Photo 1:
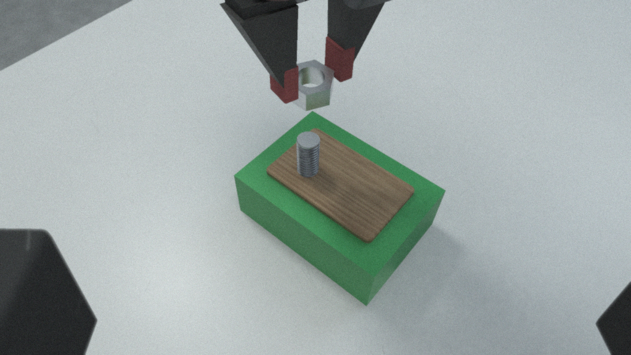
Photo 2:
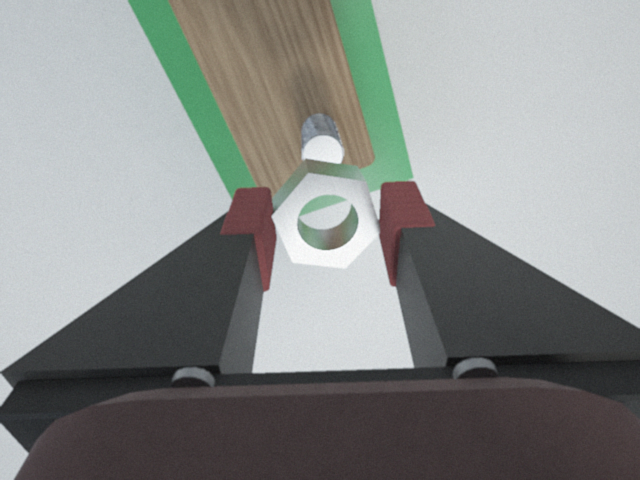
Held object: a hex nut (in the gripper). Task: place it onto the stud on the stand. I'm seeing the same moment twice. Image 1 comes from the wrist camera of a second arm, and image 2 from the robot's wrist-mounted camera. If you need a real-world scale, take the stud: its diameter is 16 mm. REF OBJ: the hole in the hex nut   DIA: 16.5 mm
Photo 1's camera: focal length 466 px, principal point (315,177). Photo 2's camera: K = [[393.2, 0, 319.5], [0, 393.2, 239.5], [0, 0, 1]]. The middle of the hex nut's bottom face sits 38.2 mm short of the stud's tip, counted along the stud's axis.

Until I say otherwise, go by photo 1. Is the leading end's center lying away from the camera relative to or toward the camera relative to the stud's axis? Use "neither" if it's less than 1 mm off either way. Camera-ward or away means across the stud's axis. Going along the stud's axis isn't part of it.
away
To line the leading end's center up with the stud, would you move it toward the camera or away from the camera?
toward
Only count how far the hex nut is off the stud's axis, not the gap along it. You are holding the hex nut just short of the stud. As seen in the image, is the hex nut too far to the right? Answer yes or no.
Yes
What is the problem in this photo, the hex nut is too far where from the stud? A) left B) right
B
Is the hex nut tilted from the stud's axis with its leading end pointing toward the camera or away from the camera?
away
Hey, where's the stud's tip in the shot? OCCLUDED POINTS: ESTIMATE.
(308,139)
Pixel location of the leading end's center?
(310,93)
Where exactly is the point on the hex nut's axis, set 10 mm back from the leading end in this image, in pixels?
(310,81)
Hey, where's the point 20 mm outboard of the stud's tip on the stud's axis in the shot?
(308,117)
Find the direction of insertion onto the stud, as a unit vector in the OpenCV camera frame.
[-0.02, 0.62, 0.79]
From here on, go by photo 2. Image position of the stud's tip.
(322,154)
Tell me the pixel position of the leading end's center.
(323,203)
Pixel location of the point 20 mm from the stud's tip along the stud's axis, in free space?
(326,175)
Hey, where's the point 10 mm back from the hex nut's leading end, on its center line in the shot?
(326,218)
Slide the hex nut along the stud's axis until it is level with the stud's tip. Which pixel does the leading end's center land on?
(317,158)
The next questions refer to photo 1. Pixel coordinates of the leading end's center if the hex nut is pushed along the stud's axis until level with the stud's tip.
(309,136)
